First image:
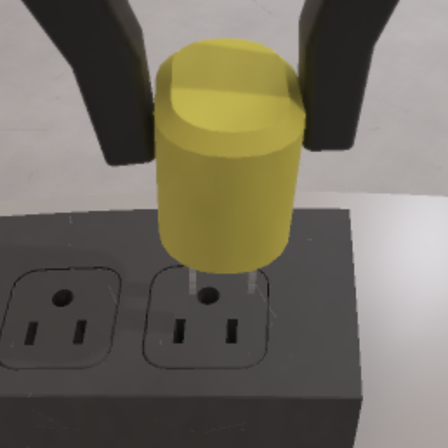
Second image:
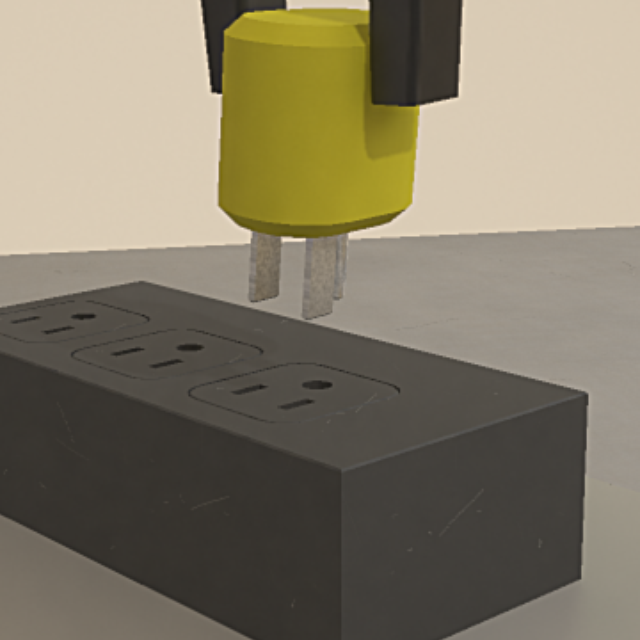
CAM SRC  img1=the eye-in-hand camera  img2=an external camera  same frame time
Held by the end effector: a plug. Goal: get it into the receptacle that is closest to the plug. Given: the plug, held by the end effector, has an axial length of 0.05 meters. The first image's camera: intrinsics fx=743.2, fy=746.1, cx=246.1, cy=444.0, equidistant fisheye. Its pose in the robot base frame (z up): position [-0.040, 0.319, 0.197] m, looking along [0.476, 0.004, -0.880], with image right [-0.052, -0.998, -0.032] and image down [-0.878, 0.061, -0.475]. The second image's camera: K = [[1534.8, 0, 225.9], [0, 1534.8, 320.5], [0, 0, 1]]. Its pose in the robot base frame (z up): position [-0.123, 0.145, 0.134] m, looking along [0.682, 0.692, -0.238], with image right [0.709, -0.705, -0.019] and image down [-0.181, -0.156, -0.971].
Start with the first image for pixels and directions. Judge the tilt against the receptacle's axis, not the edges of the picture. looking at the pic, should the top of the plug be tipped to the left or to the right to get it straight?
left
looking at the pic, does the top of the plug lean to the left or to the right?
right
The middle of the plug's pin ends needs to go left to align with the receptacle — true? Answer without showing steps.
yes
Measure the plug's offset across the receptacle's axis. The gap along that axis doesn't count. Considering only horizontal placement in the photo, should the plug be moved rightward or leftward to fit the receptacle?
It should be moved leftward.
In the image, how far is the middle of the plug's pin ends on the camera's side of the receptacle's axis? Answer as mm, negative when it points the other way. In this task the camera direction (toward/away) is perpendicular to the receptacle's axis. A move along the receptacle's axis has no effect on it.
0.6
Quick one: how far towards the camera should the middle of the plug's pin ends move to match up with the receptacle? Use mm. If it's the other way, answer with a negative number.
-0.6
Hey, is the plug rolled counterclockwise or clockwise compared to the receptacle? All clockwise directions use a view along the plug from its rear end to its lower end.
counterclockwise
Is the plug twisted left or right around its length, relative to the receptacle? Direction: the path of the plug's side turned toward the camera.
right
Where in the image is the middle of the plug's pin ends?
x=220, y=266
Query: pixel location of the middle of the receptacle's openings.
x=206, y=314
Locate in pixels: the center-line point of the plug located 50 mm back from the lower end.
x=229, y=81
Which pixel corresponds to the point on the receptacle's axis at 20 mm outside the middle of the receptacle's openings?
x=200, y=258
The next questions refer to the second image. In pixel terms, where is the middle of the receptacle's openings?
x=293, y=391
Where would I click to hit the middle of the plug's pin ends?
x=309, y=302
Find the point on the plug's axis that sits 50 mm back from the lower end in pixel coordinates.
x=326, y=16
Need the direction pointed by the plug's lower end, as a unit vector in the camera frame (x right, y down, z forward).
[-0.04, 0.95, 0.30]
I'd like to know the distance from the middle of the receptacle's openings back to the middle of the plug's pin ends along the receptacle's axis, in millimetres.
17.3 mm
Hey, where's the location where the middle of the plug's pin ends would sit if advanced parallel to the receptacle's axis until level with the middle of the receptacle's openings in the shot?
x=309, y=396
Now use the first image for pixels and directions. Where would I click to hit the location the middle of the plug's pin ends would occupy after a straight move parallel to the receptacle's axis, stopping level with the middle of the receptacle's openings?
x=224, y=314
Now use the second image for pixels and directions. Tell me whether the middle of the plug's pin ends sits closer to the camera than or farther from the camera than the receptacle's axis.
closer
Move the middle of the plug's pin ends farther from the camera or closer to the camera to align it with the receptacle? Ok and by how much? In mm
farther, 3.2 mm
